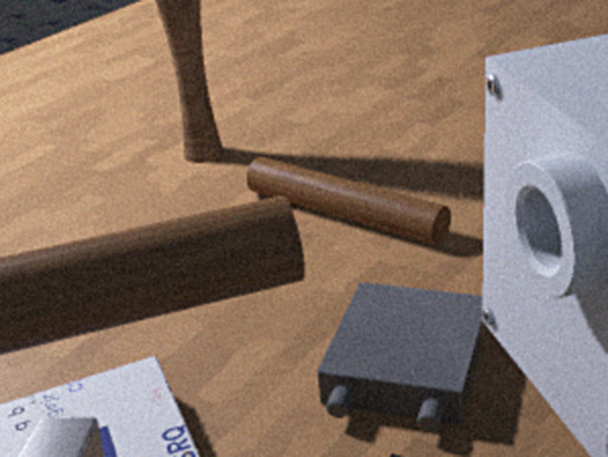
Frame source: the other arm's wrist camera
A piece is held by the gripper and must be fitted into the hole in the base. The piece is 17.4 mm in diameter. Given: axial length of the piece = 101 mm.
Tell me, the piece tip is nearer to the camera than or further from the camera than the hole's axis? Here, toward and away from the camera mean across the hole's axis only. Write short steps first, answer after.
Leading end at (291,238), hole at (537,230)
Gap along the axis ≈ 56.5 mm
Pushed straight in, it lands at (545,179)
Its miss has a component of 20.0 px nearer to the camera
Scale that way ≈ 2.05 px/mm
Offset = 20.0 / 2.05 = 9.8 mm
=> Nearer

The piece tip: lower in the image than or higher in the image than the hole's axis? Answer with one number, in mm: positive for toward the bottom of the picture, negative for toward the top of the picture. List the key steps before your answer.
Leading end at (291,238), hole at (537,230)
Gap along the axis ≈ 56.5 mm
Pushed straight in, it lands at (545,179)
Its miss has a component of 48.0 px toward the top of the picture
Scale that way ≈ 4.57 px/mm
Offset = 48.0 / 4.57 = 10.5 mm
=> -10.5
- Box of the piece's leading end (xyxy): [279, 195, 305, 280]
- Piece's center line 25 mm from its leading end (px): (165,267)
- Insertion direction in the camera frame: [0.94, -0.22, 0.26]
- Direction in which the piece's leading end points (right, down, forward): [0.94, -0.22, 0.26]
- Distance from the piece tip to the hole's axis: 14.3 mm
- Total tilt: 0°
